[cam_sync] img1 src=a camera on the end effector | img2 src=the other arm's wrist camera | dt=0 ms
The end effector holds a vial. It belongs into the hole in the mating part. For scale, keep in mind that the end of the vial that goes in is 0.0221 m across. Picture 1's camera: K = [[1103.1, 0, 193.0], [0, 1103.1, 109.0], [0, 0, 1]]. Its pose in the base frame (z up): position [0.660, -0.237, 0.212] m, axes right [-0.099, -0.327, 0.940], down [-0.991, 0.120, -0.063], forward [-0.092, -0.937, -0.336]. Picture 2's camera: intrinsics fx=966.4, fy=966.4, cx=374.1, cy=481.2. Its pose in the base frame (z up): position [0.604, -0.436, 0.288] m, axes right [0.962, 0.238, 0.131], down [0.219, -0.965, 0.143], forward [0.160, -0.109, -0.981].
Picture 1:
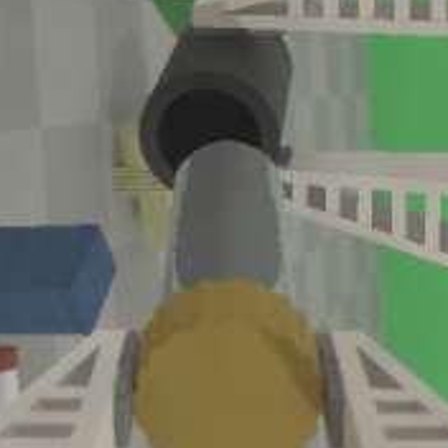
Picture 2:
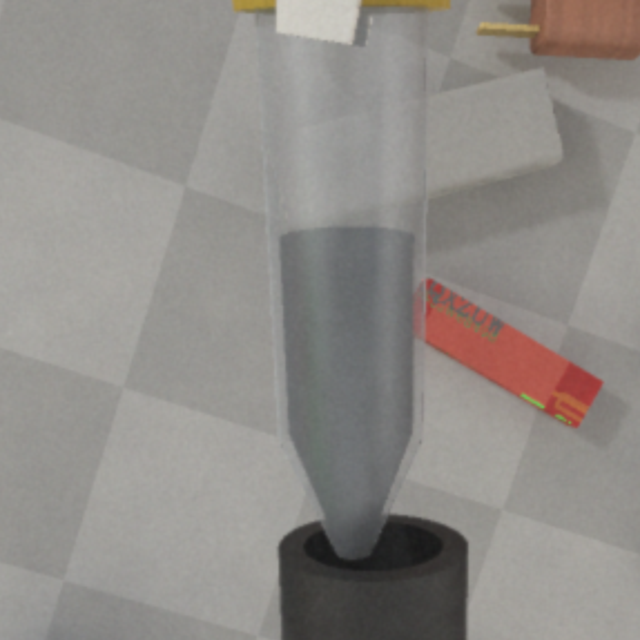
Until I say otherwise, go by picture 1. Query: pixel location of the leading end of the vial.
(227, 152)
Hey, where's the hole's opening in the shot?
(208, 137)
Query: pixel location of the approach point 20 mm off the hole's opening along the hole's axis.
(195, 176)
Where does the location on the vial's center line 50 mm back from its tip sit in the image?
(228, 266)
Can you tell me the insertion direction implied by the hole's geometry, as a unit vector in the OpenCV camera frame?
[0.14, -0.37, 0.92]
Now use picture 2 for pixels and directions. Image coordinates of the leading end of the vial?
(353, 551)
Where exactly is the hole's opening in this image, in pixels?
(373, 544)
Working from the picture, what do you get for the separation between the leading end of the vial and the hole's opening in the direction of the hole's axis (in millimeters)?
0.5 mm
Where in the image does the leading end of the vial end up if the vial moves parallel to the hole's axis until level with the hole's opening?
(353, 554)
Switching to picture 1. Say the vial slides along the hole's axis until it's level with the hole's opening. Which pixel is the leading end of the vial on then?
(228, 151)
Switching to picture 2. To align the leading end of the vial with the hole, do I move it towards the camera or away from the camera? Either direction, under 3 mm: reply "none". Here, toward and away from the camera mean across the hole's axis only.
away
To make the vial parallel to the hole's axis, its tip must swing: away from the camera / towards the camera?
towards
